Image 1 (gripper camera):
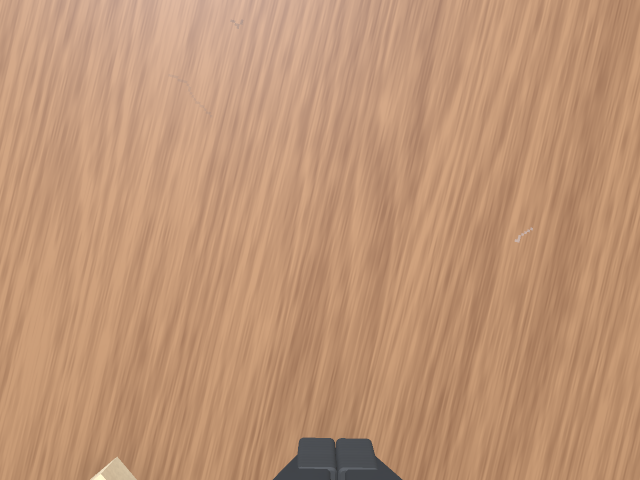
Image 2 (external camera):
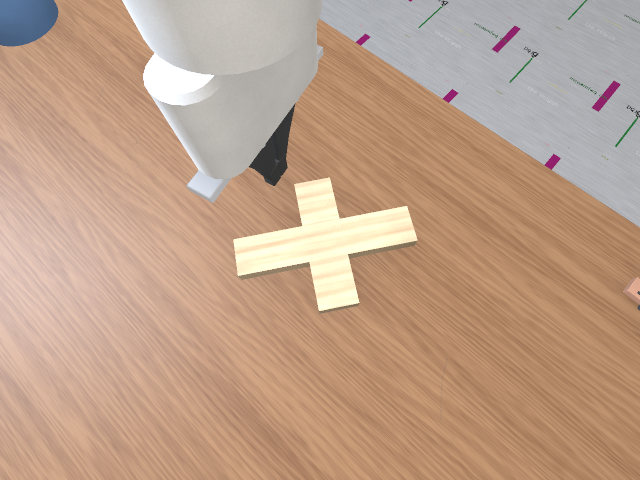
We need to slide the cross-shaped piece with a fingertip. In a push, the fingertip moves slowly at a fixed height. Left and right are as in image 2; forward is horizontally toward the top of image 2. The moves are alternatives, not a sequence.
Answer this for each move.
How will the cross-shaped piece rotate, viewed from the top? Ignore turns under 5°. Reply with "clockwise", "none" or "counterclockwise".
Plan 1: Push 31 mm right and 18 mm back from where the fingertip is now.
clockwise
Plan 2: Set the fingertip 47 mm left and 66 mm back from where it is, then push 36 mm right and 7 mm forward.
none
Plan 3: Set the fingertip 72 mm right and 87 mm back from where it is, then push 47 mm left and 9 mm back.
clockwise
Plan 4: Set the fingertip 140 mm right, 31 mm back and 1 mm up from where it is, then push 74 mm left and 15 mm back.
none
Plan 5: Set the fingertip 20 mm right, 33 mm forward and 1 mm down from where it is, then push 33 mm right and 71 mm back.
clockwise
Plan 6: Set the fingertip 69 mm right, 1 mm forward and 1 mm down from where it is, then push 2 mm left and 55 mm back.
clockwise
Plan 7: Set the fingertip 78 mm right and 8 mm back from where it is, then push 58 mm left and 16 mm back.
counterclockwise
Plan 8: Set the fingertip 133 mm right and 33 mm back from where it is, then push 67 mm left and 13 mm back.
none
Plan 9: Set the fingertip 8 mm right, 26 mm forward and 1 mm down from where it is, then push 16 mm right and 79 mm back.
counterclockwise
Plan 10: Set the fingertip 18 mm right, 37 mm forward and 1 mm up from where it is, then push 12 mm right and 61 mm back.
none
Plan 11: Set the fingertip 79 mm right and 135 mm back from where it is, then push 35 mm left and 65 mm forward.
none
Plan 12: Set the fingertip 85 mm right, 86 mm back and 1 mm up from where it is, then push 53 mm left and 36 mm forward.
none
